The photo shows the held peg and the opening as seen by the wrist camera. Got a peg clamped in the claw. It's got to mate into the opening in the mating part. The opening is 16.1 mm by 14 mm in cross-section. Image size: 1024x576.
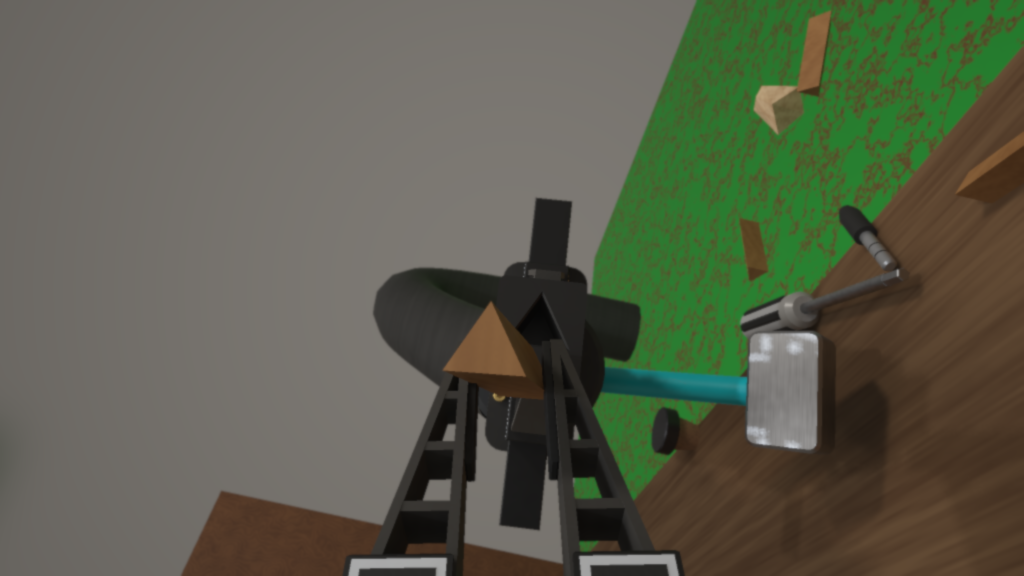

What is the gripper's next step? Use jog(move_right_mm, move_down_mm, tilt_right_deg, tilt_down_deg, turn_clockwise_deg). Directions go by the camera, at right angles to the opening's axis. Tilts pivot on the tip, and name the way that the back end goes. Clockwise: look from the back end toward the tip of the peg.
jog(2.5, -14.6, 9, 3, 1)
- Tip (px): [530, 381]
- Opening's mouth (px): [538, 327]
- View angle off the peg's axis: 10.7 degrees
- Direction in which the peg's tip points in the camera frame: [0.18, 0.26, 0.95]
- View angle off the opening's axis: 8.0 degrees
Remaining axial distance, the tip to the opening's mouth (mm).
Hard to tell when looking along the axis: probably 0 to 13 mm. A side view would help.
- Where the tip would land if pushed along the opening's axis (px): [530, 382]
